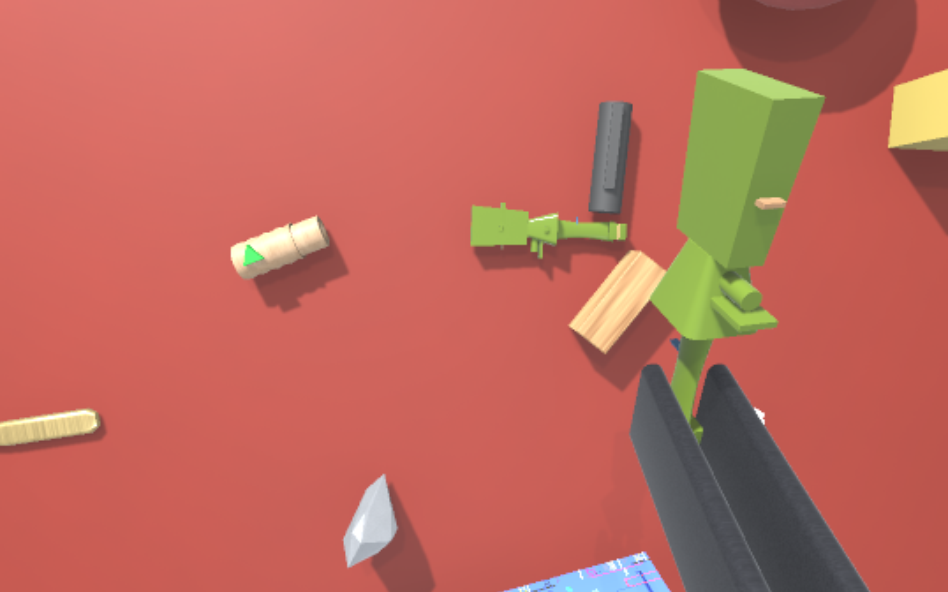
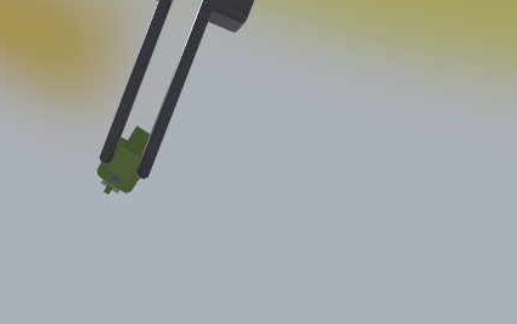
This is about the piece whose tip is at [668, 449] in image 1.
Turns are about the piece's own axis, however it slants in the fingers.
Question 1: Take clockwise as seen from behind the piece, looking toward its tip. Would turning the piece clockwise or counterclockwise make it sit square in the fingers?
clockwise

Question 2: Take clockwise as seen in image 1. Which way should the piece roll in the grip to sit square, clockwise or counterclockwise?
clockwise

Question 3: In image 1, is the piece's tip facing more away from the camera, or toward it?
away

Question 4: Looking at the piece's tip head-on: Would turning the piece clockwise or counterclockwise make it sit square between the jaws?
counterclockwise
